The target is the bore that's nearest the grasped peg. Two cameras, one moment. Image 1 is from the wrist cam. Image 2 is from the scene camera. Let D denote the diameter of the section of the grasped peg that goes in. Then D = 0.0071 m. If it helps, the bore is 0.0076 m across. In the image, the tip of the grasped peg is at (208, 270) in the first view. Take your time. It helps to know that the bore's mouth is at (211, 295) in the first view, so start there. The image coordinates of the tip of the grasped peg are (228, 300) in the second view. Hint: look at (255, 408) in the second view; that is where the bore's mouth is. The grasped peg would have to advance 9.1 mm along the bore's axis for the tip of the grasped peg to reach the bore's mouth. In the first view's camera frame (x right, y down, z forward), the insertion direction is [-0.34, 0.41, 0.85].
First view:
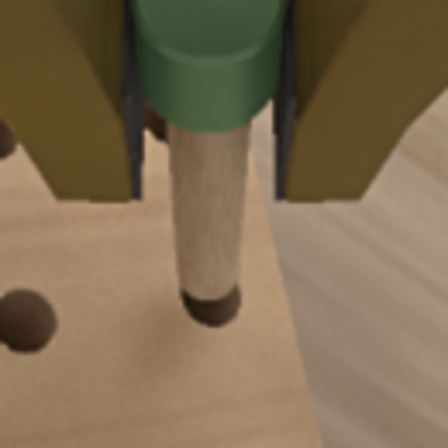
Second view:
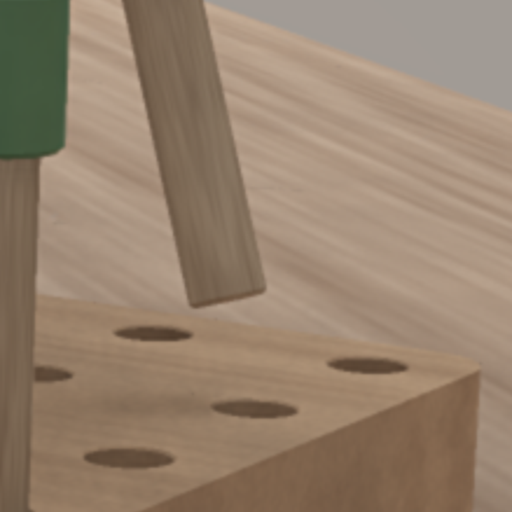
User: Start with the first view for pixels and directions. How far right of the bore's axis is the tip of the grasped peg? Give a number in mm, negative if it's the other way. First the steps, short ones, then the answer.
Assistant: Tip at (208, 270), bore at (211, 295)
Gap along the axis ≈ 9.1 mm
Pushed straight in, it lands at (182, 291)
Its miss has a component of 29.9 px left
Scale that way ≈ 8.07 px/mm
Offset = 29.9 / 8.07 = 3.7 mm
Final answer: -3.7
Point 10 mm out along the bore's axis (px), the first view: (242, 272)
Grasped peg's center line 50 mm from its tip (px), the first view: (208, 82)
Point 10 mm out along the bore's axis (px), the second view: (260, 297)
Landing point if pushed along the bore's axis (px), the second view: (224, 400)
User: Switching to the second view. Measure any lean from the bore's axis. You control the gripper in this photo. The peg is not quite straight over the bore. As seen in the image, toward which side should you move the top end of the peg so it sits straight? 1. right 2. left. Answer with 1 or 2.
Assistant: 1
